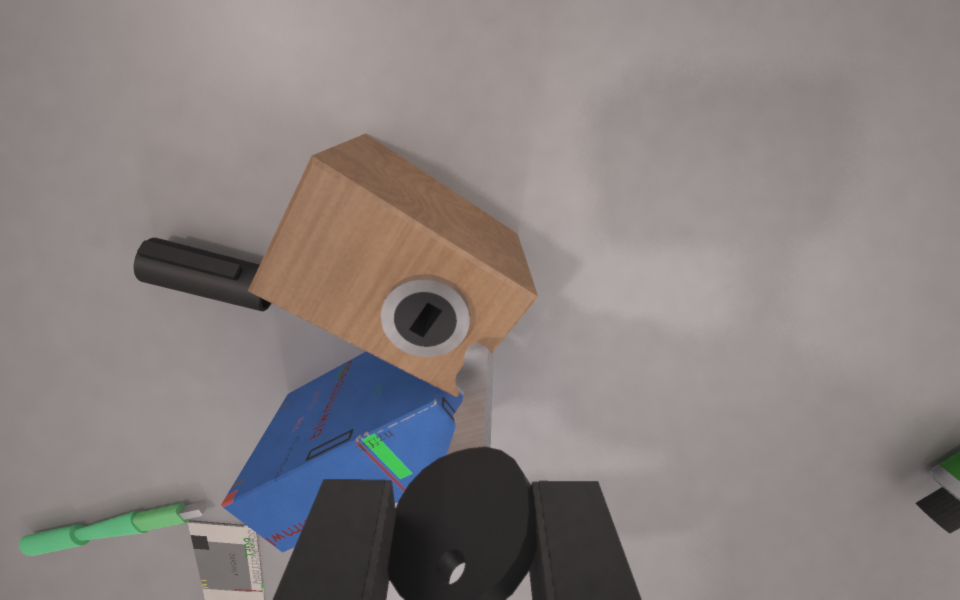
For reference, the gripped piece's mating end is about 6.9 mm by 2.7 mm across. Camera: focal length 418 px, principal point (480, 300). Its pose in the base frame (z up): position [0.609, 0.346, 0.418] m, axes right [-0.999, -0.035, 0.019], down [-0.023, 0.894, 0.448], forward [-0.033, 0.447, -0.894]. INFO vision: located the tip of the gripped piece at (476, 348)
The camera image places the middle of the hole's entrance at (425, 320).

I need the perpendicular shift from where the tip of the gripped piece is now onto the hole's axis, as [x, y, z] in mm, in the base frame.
[10.7, -6.4, 0.0]

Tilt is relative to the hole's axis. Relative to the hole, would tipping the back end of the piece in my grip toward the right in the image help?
Yes

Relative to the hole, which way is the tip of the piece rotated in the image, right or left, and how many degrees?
Right, 3 degrees

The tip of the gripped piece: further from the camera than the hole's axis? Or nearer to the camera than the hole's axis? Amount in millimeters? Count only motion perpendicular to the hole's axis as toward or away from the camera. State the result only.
further, 5.8 mm

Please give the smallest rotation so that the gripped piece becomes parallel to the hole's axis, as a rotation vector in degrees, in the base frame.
[7, -4, 0]

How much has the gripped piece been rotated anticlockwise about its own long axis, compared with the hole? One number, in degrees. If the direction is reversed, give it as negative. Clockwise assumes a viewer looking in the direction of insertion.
-32

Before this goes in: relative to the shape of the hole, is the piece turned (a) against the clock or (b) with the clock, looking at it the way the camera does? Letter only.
b

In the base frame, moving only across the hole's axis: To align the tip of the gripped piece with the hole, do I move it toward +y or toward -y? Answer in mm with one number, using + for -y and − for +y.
6.4

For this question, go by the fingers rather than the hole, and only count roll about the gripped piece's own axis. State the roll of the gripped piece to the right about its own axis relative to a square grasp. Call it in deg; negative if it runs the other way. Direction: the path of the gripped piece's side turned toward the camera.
-27

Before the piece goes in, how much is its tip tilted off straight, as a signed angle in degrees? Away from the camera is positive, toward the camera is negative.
-7°

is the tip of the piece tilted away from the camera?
no

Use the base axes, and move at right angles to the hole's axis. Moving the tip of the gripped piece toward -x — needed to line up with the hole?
no
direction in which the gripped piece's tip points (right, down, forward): [0.05, -0.55, 0.83]
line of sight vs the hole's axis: 30°

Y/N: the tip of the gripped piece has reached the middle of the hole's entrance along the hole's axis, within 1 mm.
yes
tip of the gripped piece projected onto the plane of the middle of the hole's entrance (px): (476, 347)
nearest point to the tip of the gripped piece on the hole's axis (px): (425, 321)
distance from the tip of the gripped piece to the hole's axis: 12.5 mm
